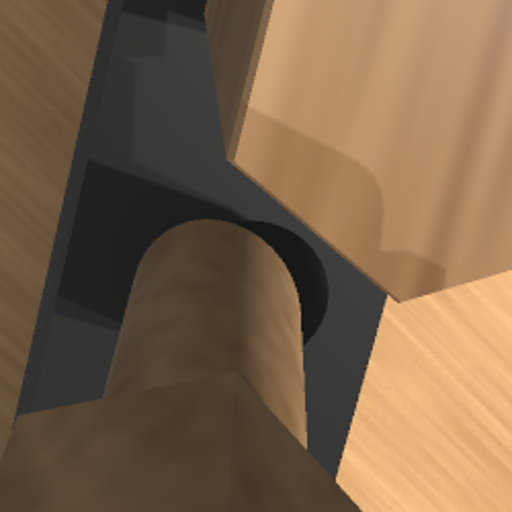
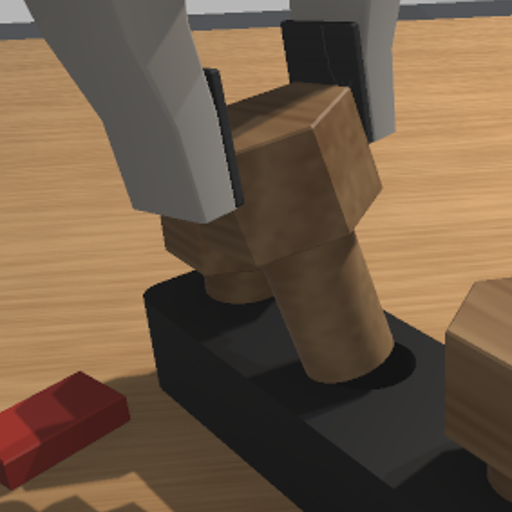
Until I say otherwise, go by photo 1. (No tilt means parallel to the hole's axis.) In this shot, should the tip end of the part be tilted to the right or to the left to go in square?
It should be tilted to the left.
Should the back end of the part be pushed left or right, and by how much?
Right, 8°
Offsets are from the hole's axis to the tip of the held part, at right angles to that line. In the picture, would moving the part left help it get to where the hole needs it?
No
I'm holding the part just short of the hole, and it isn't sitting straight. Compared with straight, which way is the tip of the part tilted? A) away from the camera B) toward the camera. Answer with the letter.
A
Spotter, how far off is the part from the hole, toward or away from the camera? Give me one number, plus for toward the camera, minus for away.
+2.9 mm
